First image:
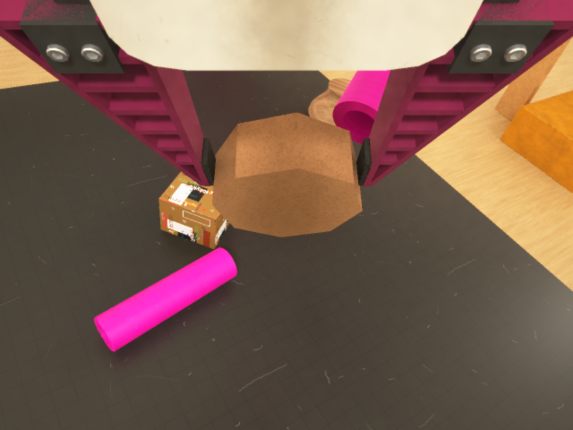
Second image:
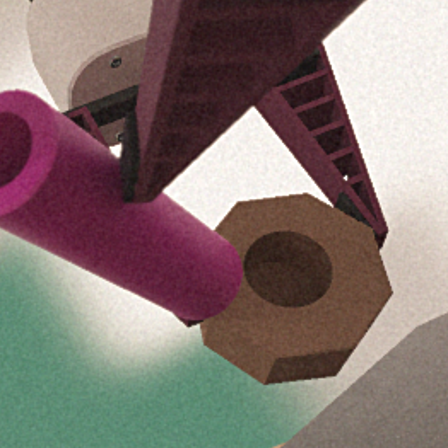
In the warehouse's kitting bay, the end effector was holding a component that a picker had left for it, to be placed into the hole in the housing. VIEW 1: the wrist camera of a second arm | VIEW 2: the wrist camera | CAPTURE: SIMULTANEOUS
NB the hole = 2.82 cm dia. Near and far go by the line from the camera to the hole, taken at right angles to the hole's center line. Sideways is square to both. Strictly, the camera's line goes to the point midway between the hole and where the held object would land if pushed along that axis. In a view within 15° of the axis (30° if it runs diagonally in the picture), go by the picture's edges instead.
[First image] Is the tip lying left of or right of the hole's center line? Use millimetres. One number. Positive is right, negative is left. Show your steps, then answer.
Tip at [360, 124], hole at [290, 155]
Gap along the axis ≈ 14.0 mm
Pushed straight in, it lands at [363, 150]
Its miss has a component of 73.3 px right
Scale that way ≈ 2.32 px/mm
Offset = 73.3 / 2.32 = 31.6 mm
Final answer: +31.6
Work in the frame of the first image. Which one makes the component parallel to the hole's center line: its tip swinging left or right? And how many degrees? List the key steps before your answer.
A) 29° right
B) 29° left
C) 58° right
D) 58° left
Tip at [360, 124]
30 mm back along its center line: [387, 78]
If it were straight, that would be at [355, 73]
The difference has a component of 31.4 px right
At about 2.15 px/mm, that's 31.4 / 2.15 = 14.6 mm
Its tail end leans asin(14.6 / 30) = 29° that way, so its tip points left
Final answer: A
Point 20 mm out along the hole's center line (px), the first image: [289, 118]
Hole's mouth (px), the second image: [287, 268]
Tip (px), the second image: [198, 276]
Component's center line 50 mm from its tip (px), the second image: [125, 230]
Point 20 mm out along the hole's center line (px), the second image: [299, 237]
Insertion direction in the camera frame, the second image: [0.09, 0.46, 0.88]
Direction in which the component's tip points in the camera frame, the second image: [0.54, 0.24, 0.81]
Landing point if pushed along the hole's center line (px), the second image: [195, 295]
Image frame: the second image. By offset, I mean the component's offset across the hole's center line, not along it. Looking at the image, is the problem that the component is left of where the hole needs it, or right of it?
It's left of it.
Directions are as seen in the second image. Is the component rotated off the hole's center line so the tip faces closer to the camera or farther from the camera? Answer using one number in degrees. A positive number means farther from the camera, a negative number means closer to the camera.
+19
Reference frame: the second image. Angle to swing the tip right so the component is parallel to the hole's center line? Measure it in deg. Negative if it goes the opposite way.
-22
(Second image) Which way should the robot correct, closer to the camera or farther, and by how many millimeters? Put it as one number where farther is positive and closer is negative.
+18.7 mm
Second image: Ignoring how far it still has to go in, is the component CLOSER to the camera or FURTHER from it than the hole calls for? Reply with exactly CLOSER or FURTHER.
CLOSER
